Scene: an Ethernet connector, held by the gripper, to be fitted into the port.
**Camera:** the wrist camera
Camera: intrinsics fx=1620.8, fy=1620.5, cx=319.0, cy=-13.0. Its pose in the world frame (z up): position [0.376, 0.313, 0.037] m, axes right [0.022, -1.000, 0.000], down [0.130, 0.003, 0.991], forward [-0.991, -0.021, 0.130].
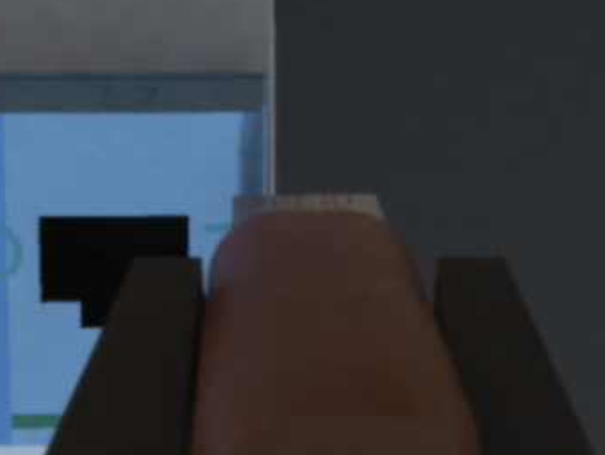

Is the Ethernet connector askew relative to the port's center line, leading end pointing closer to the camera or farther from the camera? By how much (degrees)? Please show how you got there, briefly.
If it were straight, the Ethernet connector would be seen about 16° from end-on
It's seen about 15° from end-on
Its back end leans 16 - 15 = 1° closer to the camera, so its leading end points farther from the camera
So: Farther, 1°

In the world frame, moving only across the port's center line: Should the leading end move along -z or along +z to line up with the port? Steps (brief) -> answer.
Move right ≈ -15.0 mm, along [0.00, -0.99, 0.17]
Move farther from the camera ≈ 5.1 mm, along [0.00, 0.17, 0.99]
z: -15.0 × 0.17 + 5.1 × 0.99 = 2.5 mm
So: +z

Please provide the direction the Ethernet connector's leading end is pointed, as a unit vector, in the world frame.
[-1.00, 0.02, 0.02]

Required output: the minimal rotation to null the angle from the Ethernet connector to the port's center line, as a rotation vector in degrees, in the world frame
[0, -1, 1]

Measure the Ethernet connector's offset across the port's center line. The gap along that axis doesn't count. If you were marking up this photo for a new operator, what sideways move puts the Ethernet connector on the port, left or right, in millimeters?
Left, 15.0 mm

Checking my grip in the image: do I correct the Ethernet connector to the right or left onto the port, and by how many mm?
Left, 15.0 mm

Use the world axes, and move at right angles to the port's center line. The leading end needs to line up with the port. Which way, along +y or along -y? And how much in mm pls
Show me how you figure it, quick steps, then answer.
Move right ≈ -15.0 mm, along [0.00, -0.99, 0.17]
Move farther from the camera ≈ 5.1 mm, along [0.00, 0.17, 0.99]
y: -15.0 × -0.99 + 5.1 × 0.17 = 15.7 mm
So: +y, 15.7 mm

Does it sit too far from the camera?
No.

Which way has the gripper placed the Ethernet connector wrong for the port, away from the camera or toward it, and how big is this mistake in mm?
Toward the camera, 5.1 mm.

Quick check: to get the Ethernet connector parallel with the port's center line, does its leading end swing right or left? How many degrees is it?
Right, 1°

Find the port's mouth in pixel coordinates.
(114, 259)

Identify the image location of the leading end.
(304, 233)

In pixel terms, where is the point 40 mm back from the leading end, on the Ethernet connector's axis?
(328, 414)

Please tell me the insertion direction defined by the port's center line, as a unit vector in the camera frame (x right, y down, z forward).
[-0.02, -0.13, 0.99]

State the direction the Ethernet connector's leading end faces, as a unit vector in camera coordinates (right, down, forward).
[-0.04, -0.11, 0.99]

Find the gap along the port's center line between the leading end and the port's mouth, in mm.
1.7 mm

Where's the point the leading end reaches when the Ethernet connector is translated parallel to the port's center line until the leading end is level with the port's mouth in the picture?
(303, 228)

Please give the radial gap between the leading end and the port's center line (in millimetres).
15.8 mm
